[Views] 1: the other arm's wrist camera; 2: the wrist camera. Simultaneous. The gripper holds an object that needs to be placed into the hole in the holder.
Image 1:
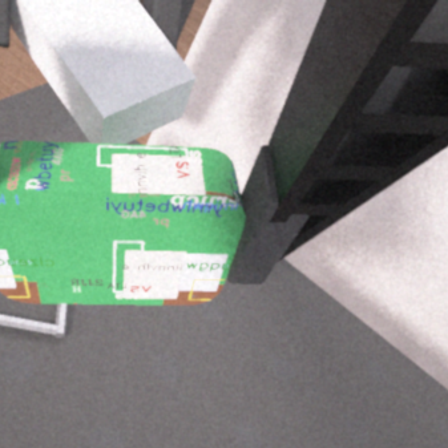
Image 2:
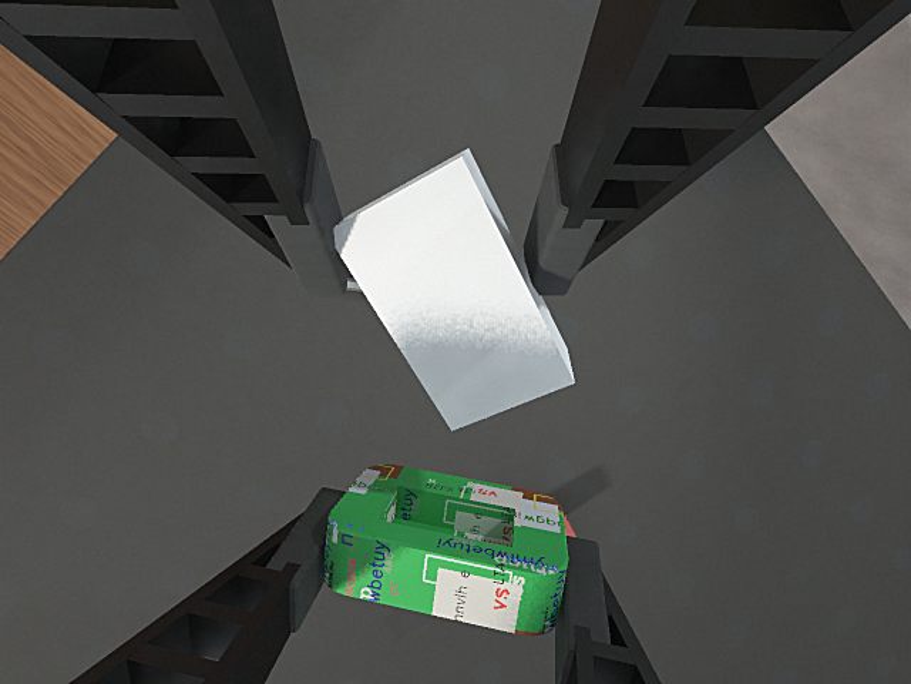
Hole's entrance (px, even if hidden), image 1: (109, 200)
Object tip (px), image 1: (146, 117)
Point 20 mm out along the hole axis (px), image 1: (110, 149)
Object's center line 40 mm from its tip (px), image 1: (76, 20)
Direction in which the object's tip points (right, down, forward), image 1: [0.55, 0.82, -0.16]
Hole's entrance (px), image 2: (450, 513)
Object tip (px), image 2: (511, 388)
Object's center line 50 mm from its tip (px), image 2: (408, 204)
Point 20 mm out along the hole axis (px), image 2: (460, 441)
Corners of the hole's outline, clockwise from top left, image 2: (398, 485), (515, 508), (512, 547), (377, 519)
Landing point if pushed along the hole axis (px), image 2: (490, 521)
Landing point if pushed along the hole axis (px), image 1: (151, 201)
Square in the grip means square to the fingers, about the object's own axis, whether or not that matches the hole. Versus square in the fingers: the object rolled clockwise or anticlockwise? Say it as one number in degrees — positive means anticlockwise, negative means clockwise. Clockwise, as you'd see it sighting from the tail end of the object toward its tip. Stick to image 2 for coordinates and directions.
-9
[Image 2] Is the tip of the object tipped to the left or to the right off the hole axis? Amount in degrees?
Right, 34°
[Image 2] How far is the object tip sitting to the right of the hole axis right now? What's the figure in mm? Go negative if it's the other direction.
10.6
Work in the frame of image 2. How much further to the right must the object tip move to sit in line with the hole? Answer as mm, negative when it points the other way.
-10.6
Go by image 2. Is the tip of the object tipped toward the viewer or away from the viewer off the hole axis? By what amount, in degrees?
Away, 18°
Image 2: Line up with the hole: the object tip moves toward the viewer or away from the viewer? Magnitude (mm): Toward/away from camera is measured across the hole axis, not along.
Away, 0.4 mm
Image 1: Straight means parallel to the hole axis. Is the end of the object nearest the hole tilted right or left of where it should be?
right
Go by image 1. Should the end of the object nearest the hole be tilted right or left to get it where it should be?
left
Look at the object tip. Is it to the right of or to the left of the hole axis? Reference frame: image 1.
Right
